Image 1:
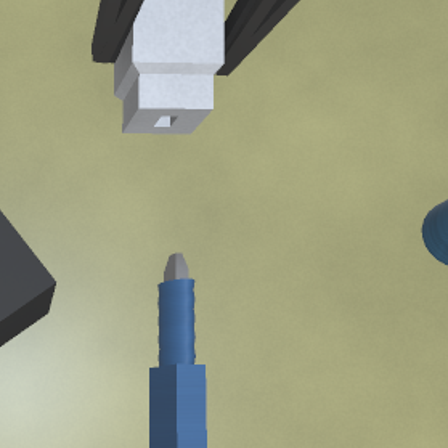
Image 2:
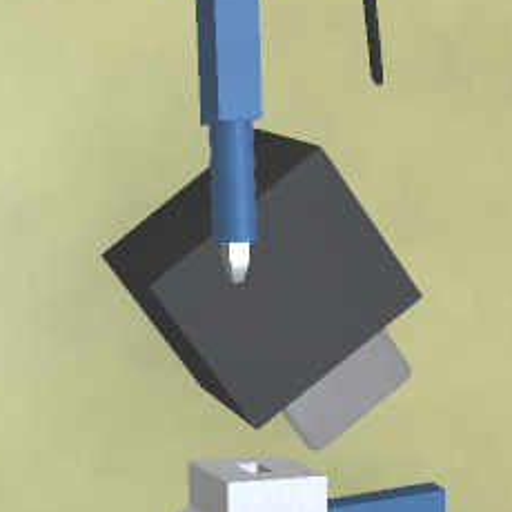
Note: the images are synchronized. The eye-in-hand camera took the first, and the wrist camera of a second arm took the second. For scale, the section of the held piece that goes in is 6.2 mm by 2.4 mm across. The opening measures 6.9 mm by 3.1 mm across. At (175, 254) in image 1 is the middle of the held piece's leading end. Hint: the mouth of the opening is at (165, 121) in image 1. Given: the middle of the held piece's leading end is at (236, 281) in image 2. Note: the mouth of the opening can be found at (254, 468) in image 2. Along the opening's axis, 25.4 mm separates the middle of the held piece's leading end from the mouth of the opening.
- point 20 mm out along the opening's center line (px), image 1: (164, 225)
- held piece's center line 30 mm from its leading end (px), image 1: (177, 414)
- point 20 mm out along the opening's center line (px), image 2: (251, 321)
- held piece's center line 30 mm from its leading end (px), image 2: (227, 52)
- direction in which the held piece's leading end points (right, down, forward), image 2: [0.06, 0.99, 0.12]
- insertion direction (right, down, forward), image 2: [0.05, 0.99, 0.12]
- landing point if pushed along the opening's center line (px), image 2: (240, 469)
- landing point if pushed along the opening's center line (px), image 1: (176, 121)
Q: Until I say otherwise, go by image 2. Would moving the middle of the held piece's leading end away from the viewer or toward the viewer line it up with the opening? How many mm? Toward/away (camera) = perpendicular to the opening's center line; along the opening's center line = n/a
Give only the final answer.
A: away, 0.8 mm
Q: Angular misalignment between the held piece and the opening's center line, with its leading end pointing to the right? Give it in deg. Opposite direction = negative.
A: 1
